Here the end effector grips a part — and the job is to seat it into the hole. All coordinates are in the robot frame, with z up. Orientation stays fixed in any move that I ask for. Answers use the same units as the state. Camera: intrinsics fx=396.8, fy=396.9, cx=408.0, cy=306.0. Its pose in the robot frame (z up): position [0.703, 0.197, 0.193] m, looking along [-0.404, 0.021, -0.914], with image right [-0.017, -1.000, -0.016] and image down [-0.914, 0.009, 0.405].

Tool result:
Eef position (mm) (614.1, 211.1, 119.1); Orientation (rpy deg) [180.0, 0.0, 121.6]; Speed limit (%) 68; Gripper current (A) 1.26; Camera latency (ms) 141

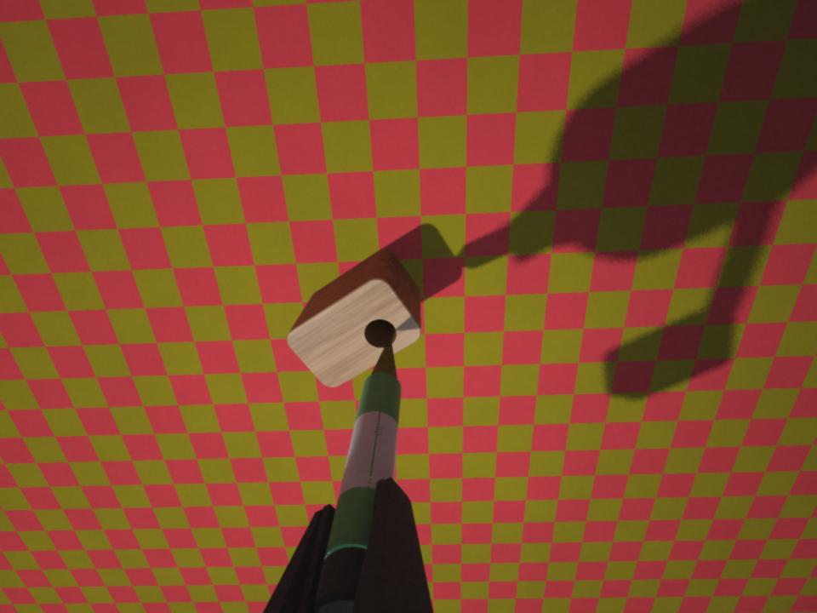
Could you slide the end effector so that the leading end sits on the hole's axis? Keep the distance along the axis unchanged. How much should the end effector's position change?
(-0.3, 4.6, 0.0)
